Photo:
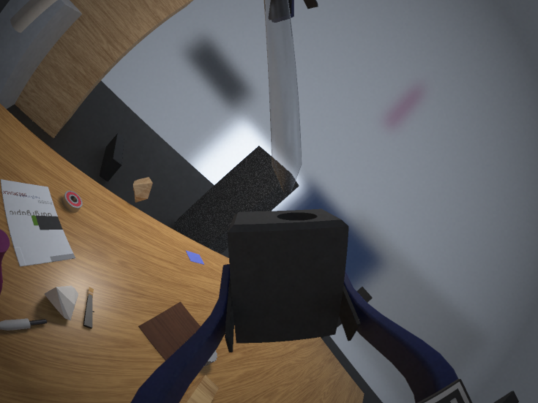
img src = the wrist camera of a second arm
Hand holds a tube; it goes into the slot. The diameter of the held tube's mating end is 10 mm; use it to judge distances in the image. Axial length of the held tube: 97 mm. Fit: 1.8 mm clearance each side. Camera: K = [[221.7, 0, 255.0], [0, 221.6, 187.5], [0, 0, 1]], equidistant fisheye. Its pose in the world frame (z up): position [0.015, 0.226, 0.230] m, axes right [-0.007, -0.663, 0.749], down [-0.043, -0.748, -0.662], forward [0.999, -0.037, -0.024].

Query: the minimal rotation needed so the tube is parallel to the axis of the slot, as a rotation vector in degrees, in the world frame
[0, 0, 0]
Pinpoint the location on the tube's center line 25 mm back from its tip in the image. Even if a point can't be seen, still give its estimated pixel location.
[284, 117]
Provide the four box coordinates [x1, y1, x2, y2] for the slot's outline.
[276, 212, 317, 220]
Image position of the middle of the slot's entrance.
[297, 216]
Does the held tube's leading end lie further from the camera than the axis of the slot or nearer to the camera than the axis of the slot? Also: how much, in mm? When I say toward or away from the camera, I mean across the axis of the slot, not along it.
0.1 mm further
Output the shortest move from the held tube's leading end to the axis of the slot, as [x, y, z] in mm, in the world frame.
[-0.6, -2.0, 2.4]
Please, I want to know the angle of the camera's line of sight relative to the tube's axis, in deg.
85
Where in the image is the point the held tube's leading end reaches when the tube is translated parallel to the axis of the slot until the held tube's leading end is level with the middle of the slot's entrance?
[287, 216]
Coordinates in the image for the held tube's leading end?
[287, 192]
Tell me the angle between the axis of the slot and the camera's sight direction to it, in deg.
78
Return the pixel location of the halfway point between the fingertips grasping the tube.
[270, 2]
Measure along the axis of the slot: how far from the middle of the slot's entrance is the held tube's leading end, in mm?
8.2 mm
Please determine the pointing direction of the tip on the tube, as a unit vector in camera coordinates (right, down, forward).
[0.03, 1.00, 0.07]
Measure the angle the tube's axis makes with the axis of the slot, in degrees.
0
